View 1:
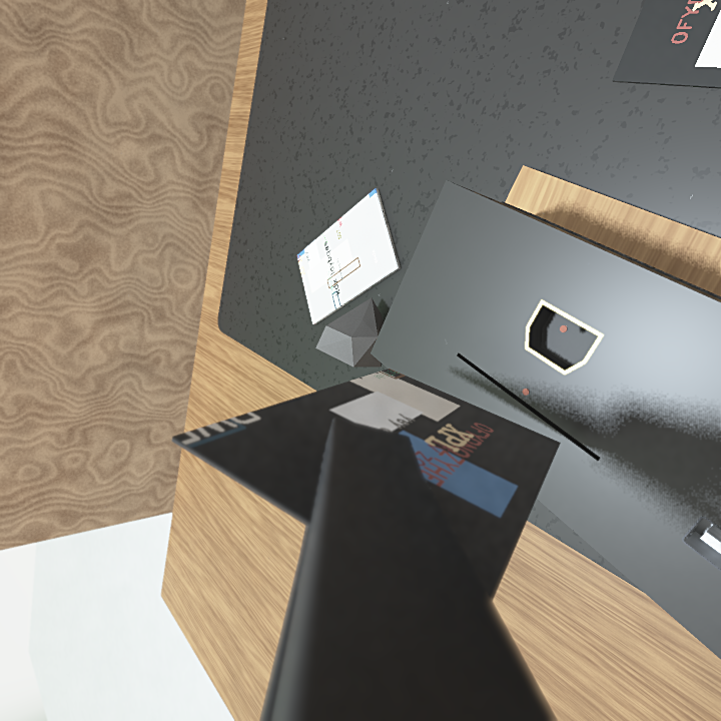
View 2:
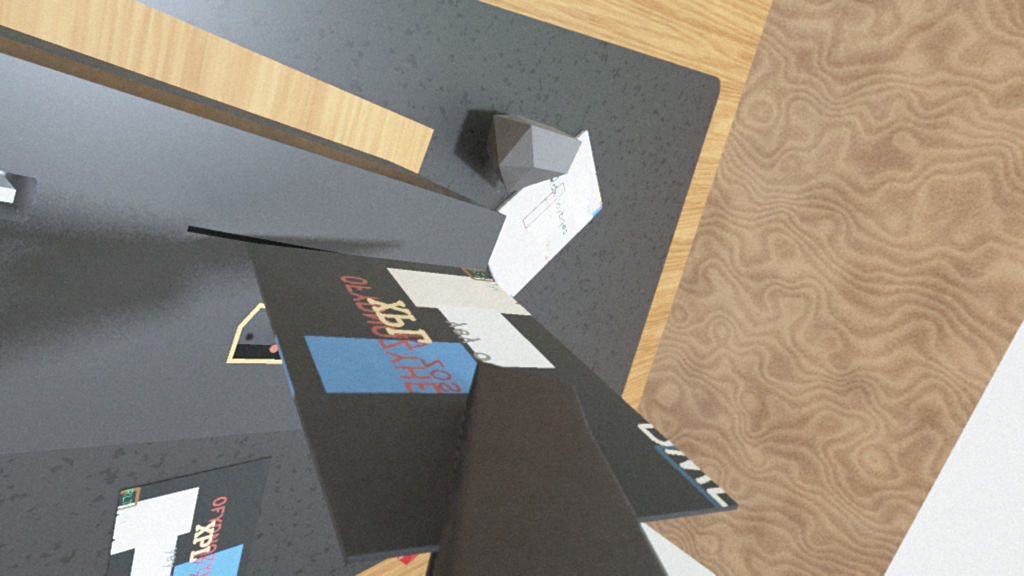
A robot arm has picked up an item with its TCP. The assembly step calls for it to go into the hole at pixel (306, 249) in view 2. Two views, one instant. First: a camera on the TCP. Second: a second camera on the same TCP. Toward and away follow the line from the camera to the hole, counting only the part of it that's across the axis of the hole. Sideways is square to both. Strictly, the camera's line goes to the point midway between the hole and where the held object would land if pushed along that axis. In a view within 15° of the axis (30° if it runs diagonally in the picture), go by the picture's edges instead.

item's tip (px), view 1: (468, 404)
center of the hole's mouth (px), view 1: (520, 401)
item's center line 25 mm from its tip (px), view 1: (440, 423)
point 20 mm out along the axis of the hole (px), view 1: (484, 405)
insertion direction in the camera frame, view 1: [0.72, -0.01, 0.69]
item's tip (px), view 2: (375, 259)
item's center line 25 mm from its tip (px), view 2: (410, 305)
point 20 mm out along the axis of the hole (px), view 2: (355, 282)
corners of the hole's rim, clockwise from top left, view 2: (193, 226), (393, 262), (391, 267), (191, 232)
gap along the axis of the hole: 16 mm
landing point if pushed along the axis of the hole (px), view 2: (337, 235)
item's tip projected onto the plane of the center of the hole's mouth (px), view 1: (496, 400)
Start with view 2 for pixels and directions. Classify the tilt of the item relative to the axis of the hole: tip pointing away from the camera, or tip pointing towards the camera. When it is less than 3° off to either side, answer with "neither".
away
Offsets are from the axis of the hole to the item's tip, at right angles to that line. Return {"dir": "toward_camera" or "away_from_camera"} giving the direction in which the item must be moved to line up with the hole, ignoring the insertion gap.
{"dir": "toward_camera"}
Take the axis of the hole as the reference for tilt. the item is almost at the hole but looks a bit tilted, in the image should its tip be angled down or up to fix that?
its tip should be angled down.
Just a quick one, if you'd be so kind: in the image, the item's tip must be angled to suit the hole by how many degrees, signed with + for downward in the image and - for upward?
+10°
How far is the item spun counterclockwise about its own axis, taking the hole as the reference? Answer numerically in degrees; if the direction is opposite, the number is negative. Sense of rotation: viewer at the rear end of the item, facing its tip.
+9
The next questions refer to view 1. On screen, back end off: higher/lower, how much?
Lower, 9°
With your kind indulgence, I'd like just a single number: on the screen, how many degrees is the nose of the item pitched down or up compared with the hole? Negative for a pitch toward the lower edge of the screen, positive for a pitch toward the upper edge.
+9°
